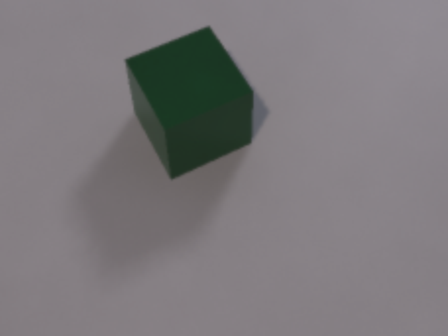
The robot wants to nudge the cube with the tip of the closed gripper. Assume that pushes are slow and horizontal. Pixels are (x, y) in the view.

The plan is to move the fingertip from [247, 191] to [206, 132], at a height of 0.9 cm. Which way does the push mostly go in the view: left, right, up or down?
up

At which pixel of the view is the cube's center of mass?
[190, 102]

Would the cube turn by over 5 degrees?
No.
